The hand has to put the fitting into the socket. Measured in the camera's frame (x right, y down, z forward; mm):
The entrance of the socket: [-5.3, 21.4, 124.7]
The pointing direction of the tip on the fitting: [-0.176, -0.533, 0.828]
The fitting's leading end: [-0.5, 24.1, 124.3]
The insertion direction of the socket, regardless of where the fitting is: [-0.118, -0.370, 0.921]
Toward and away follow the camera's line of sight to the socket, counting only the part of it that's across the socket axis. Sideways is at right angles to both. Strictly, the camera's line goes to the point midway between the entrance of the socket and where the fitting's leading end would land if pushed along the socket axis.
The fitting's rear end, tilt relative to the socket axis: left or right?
right

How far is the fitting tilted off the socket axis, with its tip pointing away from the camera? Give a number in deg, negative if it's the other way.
-11

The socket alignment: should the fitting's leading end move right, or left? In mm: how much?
4.2 mm left

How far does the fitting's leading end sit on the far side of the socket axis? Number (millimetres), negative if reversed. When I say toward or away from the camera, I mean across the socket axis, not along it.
2.9
